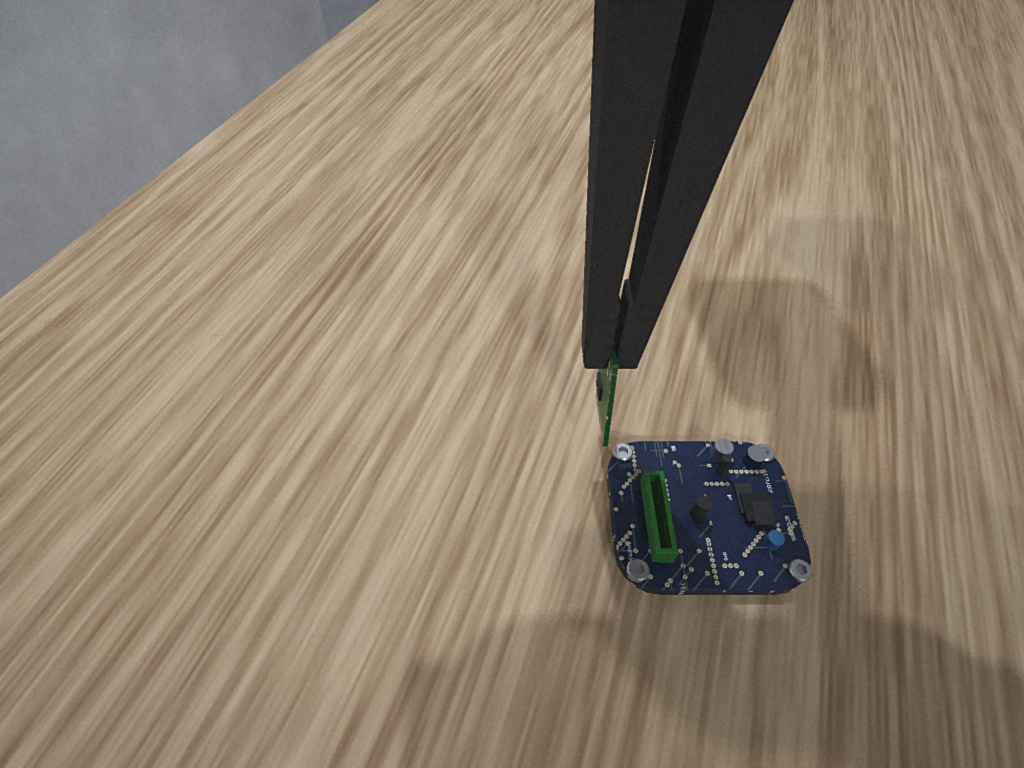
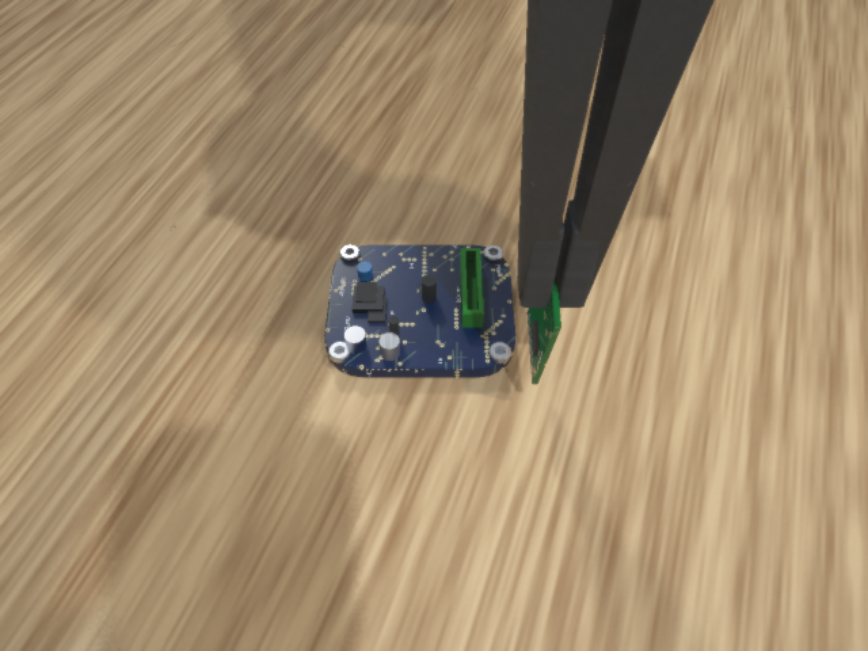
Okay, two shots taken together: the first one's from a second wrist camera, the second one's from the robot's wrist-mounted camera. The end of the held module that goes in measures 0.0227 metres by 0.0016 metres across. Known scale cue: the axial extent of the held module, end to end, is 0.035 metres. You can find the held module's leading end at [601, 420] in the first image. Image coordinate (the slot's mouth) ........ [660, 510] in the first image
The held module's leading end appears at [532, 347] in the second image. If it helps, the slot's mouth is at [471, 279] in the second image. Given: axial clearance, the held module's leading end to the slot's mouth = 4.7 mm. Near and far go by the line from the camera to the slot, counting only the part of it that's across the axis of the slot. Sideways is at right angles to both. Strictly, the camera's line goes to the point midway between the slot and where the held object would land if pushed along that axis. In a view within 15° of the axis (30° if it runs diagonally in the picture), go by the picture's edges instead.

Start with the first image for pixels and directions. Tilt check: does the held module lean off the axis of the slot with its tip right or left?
Right

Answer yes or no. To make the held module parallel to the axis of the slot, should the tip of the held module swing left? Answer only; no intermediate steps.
Yes

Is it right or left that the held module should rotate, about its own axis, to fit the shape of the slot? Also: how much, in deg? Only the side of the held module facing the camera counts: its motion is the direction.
0°

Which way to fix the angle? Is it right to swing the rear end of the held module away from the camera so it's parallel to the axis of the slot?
No

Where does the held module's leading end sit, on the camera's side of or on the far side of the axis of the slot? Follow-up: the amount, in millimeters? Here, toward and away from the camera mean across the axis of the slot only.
Far side, 21.5 mm

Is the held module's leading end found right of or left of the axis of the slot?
Left

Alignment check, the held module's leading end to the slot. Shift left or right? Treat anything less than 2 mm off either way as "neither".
Right

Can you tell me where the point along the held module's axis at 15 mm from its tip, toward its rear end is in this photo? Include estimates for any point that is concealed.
[605, 388]

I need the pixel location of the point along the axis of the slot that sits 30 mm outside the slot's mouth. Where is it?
[683, 461]

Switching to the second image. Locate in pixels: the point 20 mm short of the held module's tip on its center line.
[544, 314]

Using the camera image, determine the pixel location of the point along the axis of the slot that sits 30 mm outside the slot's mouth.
[476, 209]

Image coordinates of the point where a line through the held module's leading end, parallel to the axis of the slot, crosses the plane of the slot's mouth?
[530, 357]

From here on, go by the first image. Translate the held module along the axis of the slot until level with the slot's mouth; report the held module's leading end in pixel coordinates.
[599, 428]

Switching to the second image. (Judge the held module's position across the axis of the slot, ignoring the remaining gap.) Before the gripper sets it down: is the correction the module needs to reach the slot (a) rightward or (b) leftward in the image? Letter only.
b
